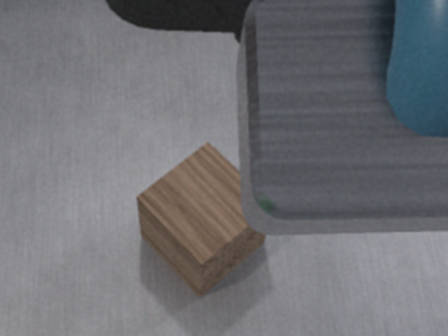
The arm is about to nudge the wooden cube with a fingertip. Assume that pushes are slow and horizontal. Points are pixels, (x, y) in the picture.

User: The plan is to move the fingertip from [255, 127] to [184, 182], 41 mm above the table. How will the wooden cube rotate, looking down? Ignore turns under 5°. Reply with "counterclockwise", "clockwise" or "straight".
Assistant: counterclockwise
